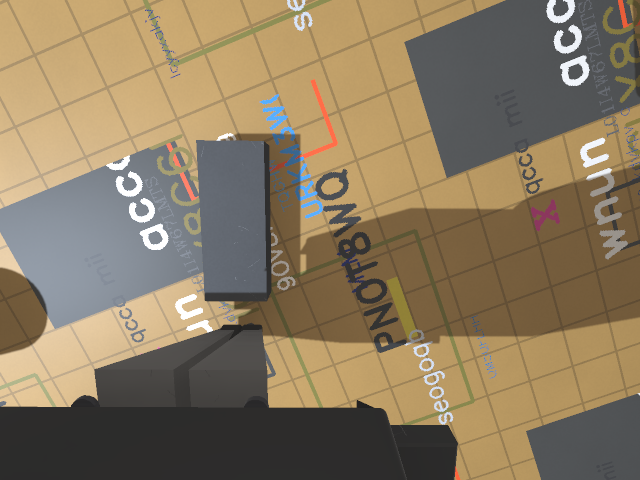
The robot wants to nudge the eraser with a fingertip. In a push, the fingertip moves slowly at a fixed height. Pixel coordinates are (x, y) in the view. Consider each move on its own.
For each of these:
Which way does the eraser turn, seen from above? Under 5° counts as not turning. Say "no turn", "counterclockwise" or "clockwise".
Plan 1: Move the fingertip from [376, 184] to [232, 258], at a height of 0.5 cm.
clockwise
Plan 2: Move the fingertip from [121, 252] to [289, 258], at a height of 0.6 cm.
counterclockwise
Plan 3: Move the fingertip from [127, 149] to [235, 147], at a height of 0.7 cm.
clockwise
